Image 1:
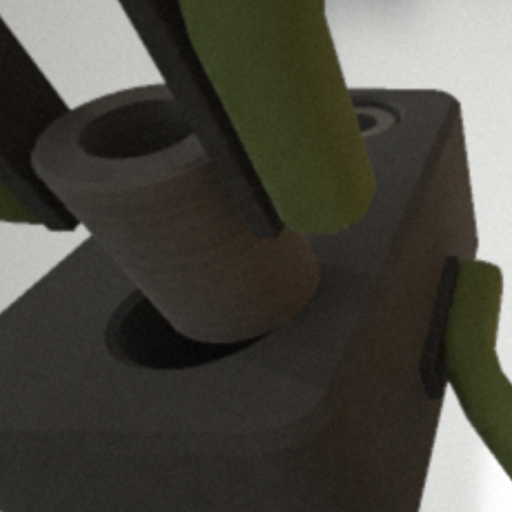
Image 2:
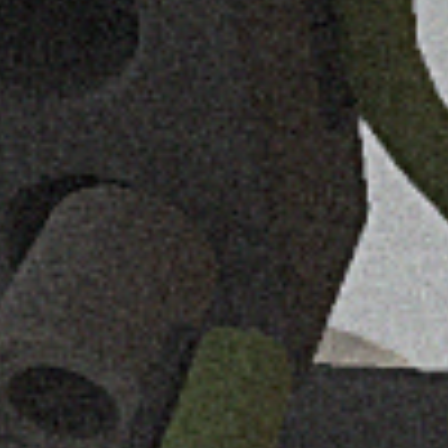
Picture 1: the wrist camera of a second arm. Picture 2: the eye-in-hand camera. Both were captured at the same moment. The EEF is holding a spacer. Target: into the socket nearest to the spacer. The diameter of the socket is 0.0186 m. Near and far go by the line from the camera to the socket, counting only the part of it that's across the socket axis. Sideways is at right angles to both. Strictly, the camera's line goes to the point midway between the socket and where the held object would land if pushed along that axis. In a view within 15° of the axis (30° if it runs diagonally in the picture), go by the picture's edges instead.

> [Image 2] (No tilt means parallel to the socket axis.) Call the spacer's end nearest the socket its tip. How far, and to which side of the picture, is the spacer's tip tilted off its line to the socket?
6° to the left
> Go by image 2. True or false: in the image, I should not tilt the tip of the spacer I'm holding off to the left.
True
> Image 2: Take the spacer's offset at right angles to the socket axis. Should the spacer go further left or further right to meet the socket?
left
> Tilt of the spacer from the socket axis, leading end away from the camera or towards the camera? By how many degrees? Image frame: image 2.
Towards, 5 degrees
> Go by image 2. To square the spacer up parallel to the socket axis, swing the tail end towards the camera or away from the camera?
Towards
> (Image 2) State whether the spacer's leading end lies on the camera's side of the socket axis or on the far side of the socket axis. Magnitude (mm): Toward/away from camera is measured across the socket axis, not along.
Camera's side, 3.9 mm
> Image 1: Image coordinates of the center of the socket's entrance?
(209, 303)
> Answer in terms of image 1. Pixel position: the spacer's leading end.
(246, 286)
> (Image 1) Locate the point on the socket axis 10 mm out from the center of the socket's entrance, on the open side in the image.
(165, 232)
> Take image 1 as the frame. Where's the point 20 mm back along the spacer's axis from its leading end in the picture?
(147, 135)
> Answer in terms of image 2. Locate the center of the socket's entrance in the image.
(104, 261)
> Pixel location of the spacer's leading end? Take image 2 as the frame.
(133, 254)
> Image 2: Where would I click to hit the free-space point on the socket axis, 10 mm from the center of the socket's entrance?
(64, 315)
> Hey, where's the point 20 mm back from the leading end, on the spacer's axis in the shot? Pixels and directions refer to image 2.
(66, 397)
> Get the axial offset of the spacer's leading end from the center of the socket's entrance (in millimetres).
1.3 mm
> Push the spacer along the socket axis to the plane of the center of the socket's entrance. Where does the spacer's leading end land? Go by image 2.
(138, 247)
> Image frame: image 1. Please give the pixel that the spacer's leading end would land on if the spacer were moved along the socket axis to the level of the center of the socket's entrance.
(250, 294)
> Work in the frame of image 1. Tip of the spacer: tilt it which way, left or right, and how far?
4° to the left
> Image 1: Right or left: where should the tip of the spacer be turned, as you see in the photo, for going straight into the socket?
left
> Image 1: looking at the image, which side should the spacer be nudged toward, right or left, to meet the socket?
left
